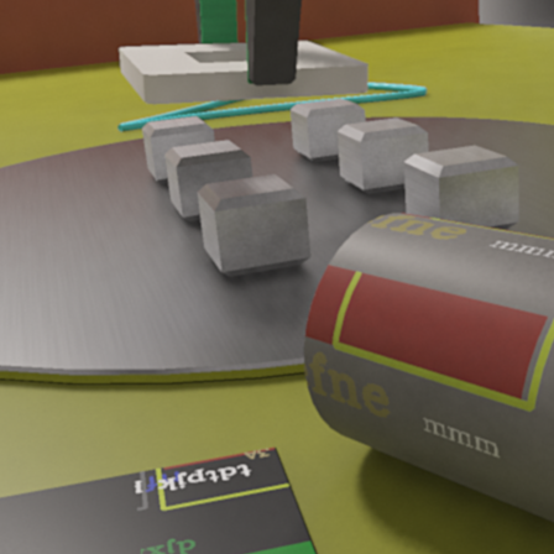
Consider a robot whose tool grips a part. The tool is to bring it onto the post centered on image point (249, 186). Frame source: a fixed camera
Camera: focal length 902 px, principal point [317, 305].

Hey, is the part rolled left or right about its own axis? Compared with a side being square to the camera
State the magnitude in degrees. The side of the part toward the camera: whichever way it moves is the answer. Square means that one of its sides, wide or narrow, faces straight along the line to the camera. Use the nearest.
12 deg right
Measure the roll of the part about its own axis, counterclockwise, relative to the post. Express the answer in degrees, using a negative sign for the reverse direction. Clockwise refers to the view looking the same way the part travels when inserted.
0
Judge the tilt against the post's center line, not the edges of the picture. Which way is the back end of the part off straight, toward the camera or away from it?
Toward the camera, by 2°.
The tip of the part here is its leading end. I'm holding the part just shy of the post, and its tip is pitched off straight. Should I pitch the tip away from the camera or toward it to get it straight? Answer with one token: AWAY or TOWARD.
TOWARD
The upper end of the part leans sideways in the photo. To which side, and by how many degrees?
Right, 4°
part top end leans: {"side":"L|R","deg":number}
{"side":"R","deg":4}
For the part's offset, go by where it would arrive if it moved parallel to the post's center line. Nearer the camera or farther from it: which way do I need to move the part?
Nearer the camera.
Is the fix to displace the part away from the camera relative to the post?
No
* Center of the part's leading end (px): [236, 81]
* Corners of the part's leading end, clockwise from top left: [120, 72], [306, 64], [370, 93], [146, 105]
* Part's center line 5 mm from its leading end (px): [236, 60]
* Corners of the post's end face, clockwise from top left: [206, 184], [274, 174], [293, 188], [220, 199]
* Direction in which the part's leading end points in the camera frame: [0.00, 0.92, 0.38]
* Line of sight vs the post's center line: 77 deg
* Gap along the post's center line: 20 mm
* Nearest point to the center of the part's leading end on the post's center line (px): [239, 93]
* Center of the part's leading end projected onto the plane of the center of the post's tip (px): [245, 167]
